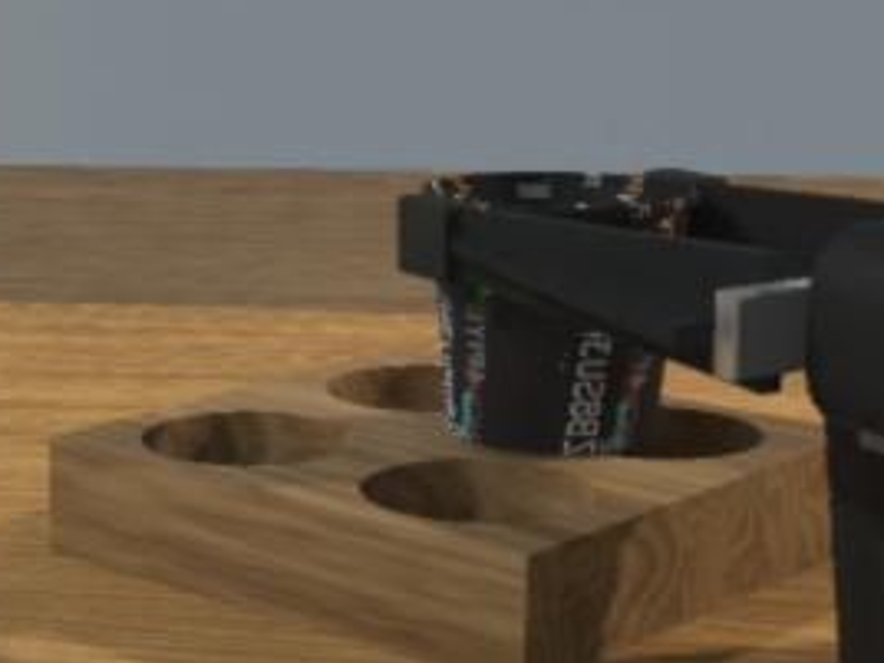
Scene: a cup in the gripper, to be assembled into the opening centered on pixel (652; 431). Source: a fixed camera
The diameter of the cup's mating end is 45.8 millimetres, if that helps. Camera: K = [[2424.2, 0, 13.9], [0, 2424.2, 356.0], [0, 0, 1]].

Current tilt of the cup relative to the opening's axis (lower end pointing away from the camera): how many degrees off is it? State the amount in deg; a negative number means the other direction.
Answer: -1
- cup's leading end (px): (550, 429)
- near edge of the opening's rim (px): (653, 459)
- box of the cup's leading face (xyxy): [447, 407, 654, 453]
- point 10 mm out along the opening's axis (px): (653, 388)
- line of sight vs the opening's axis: 76°
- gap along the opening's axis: 0.8 mm
